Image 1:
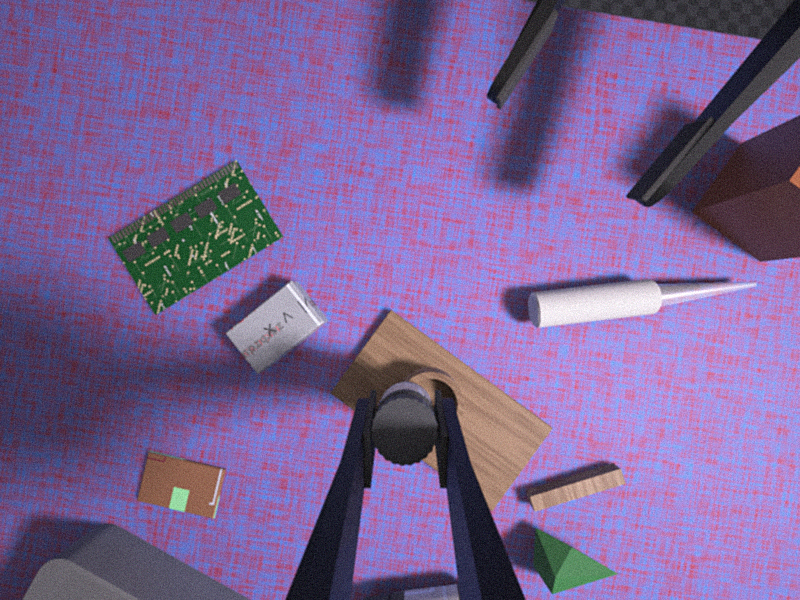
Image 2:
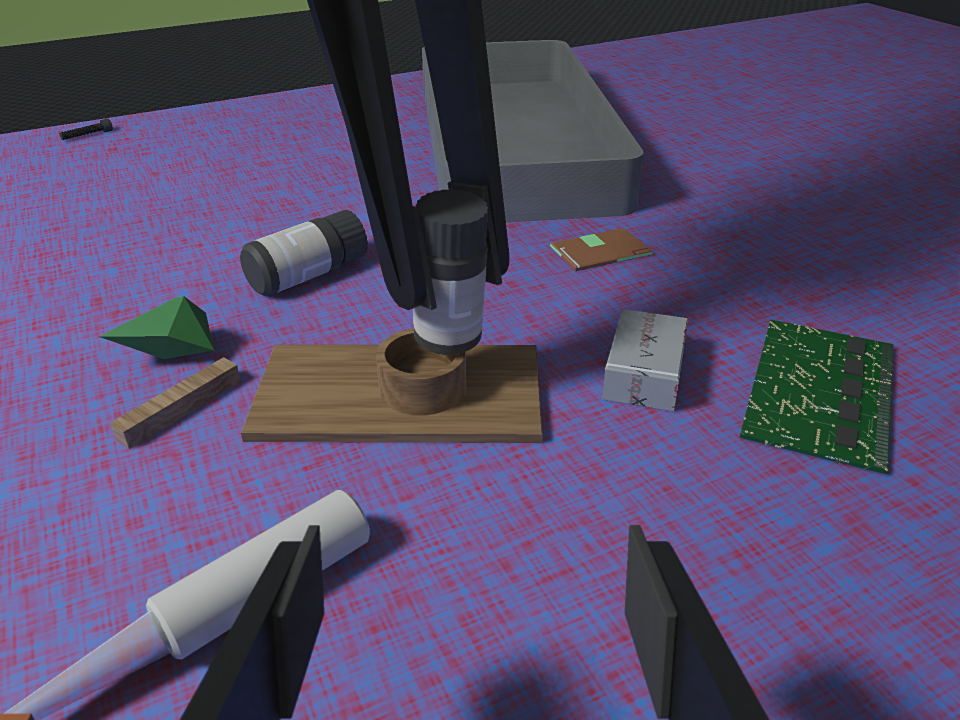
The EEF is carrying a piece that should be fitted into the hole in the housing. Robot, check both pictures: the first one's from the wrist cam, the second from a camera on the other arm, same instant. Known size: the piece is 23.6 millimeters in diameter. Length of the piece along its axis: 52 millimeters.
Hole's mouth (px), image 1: (430, 405)
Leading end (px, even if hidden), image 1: (406, 407)
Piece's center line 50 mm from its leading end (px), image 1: (404, 430)
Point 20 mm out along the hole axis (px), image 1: (433, 417)
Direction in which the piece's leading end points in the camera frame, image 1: [0.01, 0.08, 1.00]
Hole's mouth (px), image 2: (420, 352)
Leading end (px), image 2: (447, 337)
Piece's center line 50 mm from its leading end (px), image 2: (451, 210)
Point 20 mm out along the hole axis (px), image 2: (417, 302)
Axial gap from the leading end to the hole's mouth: 1 mm
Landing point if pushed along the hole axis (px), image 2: (447, 340)
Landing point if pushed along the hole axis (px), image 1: (406, 406)
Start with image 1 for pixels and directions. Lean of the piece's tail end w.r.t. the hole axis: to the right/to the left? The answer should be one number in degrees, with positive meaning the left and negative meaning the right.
1
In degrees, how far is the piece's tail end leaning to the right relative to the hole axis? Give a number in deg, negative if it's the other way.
-1
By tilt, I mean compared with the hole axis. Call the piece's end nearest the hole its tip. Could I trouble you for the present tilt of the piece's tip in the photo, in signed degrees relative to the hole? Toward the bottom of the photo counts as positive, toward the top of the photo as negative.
+5°
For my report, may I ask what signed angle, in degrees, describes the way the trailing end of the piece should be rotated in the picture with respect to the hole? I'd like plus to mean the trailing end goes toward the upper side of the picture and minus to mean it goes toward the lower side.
-5°
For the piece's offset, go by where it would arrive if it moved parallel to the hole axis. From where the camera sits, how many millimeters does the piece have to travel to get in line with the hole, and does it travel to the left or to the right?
11 mm, to the right
